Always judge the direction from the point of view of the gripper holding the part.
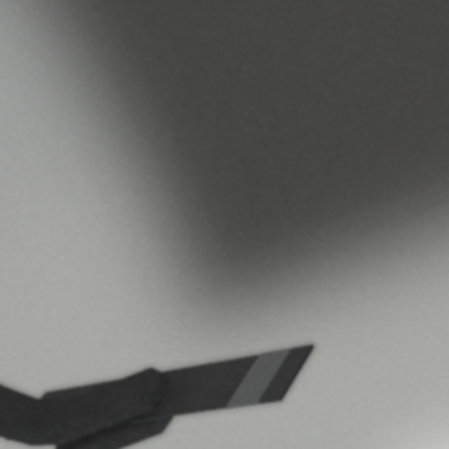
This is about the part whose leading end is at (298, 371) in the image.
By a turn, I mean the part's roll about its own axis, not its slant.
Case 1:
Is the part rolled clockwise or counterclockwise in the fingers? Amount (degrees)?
clockwise, 4°
